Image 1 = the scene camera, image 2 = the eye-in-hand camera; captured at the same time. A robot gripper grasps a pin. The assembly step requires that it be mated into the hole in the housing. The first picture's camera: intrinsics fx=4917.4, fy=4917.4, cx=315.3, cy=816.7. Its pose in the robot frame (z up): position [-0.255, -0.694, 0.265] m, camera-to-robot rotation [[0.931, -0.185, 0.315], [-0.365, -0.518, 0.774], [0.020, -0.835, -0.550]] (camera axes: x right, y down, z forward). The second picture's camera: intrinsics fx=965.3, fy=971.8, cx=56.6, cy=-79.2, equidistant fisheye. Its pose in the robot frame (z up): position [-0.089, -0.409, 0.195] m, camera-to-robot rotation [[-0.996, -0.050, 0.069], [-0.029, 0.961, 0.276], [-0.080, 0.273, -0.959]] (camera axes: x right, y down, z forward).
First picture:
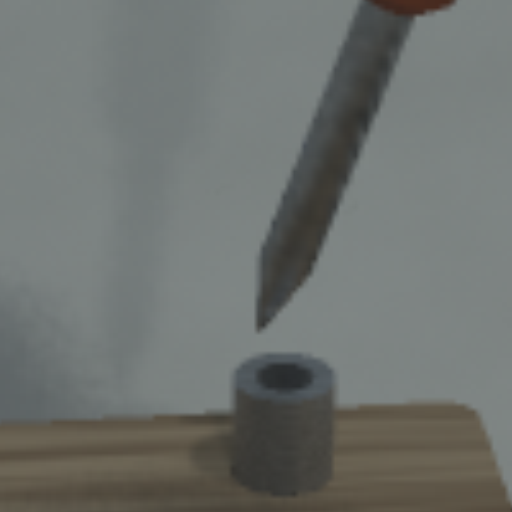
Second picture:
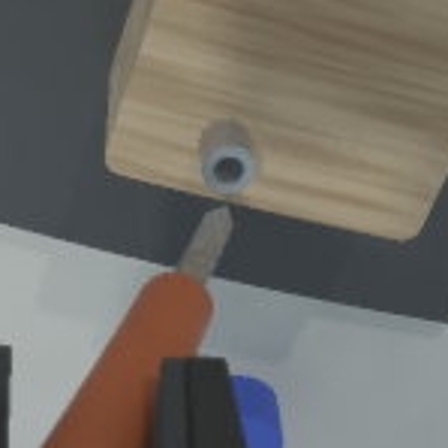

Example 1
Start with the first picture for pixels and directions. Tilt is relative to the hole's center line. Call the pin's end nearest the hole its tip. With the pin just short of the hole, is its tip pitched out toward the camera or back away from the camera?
Back away from the camera

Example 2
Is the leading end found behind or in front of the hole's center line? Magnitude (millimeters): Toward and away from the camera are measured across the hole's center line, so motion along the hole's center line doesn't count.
behind, 6.3 mm

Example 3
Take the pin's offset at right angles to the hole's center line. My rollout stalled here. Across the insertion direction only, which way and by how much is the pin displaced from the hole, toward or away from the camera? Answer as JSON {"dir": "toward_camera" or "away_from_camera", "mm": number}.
{"dir": "away_from_camera", "mm": 6.3}

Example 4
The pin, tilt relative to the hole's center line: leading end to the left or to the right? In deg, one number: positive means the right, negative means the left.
-18
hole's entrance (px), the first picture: (284, 377)
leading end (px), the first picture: (259, 329)
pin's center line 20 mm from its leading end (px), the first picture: (331, 149)
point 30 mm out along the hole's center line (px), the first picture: (290, 74)
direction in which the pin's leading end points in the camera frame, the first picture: [-0.33, 0.75, 0.58]
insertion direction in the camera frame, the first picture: [-0.02, 0.84, 0.55]
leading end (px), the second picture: (225, 208)
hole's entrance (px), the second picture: (229, 170)
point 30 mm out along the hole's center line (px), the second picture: (245, 275)
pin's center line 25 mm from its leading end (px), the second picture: (195, 267)
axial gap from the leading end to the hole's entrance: 1.5 mm
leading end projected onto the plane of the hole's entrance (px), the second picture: (224, 203)
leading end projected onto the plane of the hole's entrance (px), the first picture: (258, 344)

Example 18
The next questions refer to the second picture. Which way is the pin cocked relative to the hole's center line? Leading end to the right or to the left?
right

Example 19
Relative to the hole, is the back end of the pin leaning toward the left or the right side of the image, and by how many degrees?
Toward the left side, 13 degrees

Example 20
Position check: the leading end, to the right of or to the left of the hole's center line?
left
